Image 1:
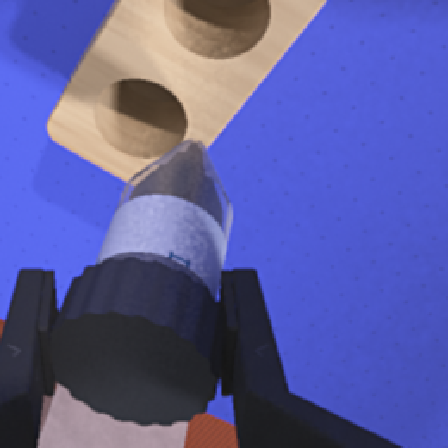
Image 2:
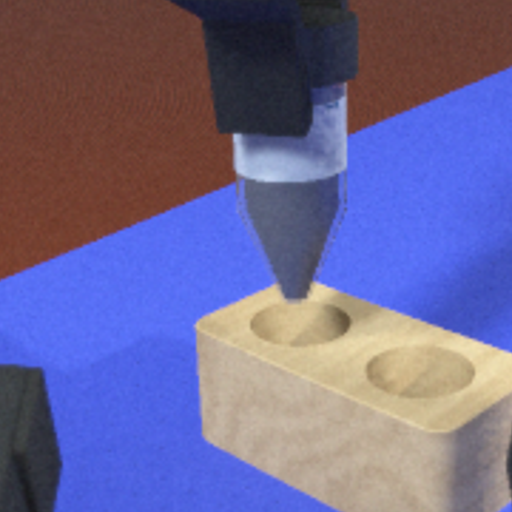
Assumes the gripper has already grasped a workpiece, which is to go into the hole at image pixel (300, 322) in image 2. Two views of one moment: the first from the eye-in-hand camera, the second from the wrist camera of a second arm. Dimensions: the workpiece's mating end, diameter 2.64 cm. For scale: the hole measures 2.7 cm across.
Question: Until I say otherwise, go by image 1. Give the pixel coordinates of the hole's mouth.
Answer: (140, 119)
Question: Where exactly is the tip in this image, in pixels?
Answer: (193, 148)
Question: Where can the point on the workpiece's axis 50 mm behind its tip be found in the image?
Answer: (152, 292)
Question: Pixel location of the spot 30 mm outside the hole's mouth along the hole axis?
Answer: (116, 186)
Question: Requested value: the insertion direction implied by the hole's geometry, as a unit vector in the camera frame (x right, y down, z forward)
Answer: [0.20, -0.55, 0.81]
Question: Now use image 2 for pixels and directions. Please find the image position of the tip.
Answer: (295, 299)
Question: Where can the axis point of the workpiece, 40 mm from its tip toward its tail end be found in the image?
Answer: (290, 143)
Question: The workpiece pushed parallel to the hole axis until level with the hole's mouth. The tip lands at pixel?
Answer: (297, 354)
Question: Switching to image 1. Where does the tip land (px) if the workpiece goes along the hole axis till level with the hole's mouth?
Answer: (201, 115)
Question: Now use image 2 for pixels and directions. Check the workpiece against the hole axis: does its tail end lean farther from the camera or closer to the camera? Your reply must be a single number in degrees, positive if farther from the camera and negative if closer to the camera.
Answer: 2.0
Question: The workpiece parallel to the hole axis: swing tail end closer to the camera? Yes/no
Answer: Yes
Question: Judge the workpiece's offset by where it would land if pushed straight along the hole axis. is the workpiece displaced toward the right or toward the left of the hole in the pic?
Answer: toward the left
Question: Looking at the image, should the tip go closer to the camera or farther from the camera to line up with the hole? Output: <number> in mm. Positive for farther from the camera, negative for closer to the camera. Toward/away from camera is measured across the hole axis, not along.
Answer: 17.5
